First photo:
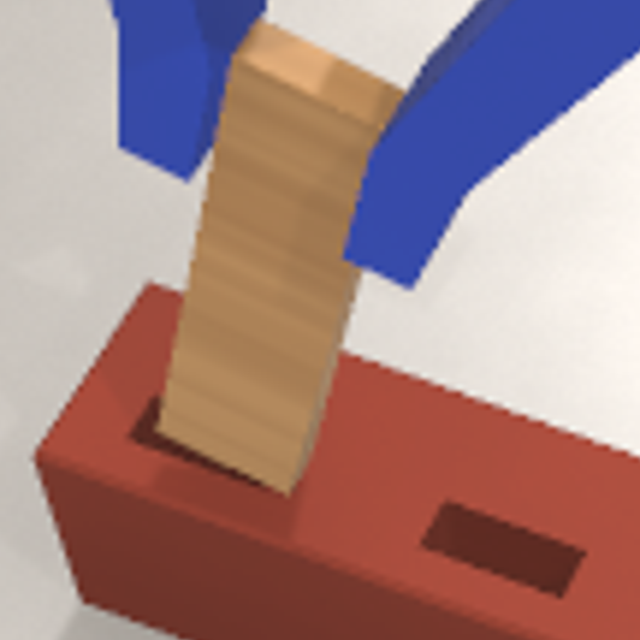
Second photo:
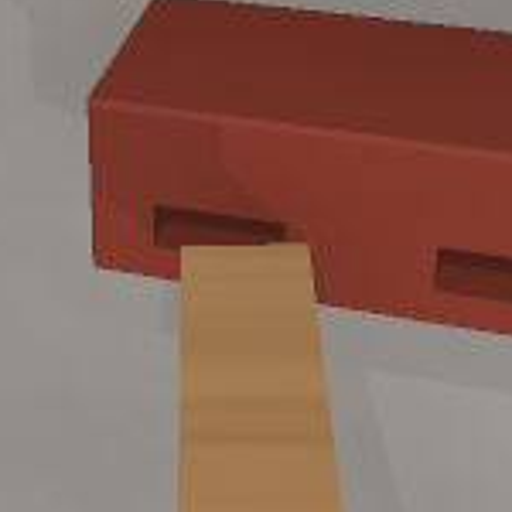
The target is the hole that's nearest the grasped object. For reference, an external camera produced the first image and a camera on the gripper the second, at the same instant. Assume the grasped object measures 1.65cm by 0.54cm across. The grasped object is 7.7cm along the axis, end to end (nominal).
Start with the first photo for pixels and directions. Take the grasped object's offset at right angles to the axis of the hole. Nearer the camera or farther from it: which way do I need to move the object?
Farther from it.

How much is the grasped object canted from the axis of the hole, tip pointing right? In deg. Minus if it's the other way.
-12

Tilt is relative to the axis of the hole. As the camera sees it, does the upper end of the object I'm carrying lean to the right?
Yes

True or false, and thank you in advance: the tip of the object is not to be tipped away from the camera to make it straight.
True
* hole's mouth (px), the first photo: [209, 441]
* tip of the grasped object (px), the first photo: [233, 446]
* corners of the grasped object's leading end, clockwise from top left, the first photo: [179, 396], [310, 459], [288, 496], [156, 432]
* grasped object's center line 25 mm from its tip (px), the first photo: [259, 338]
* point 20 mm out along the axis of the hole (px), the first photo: [184, 342]
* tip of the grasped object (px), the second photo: [244, 261]
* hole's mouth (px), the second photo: [218, 235]
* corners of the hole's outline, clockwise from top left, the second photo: [152, 203], [286, 223], [284, 267], [153, 246]
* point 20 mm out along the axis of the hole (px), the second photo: [178, 325]
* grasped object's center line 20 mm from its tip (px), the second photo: [249, 356]
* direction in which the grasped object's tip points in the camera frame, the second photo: [0.04, -0.48, 0.87]
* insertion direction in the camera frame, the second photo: [0.30, -0.49, 0.82]
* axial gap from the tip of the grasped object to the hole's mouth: 3 mm
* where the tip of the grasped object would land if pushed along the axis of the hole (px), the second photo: [249, 247]
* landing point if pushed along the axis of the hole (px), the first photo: [237, 461]
